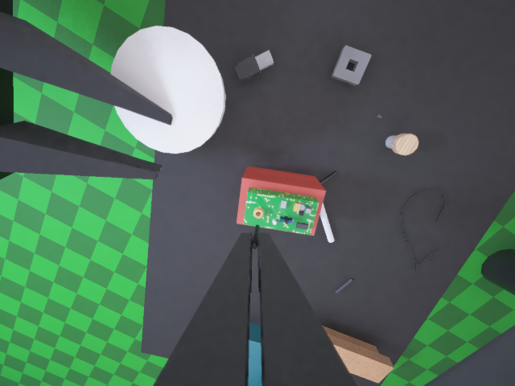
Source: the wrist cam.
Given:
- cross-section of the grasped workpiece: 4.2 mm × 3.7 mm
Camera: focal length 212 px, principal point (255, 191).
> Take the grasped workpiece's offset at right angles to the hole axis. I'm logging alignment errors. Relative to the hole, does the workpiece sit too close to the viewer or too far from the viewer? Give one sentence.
It sits too far from the viewer.
